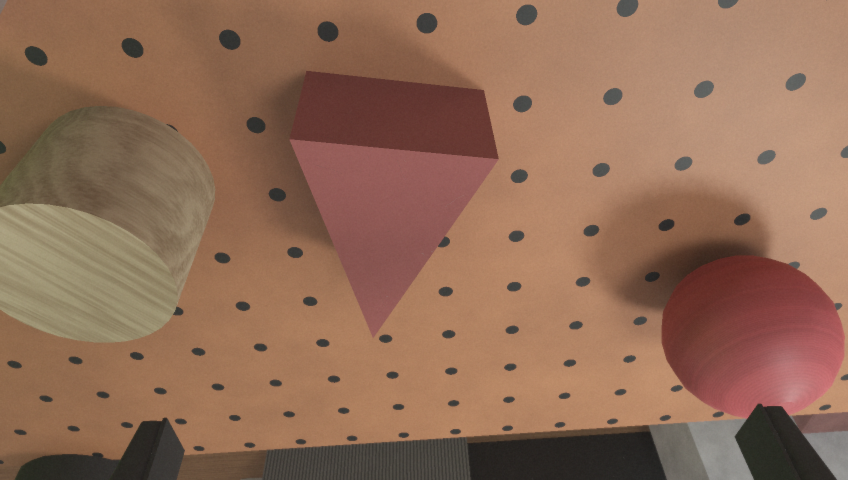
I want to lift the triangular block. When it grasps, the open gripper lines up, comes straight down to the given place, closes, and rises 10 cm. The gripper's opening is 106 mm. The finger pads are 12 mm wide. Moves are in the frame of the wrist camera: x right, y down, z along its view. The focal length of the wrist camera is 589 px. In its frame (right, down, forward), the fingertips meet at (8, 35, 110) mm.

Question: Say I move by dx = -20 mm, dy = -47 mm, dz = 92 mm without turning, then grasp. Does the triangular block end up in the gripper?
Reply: Yes

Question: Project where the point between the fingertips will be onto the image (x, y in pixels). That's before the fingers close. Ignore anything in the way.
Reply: (387, 205)

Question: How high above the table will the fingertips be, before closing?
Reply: 31 mm
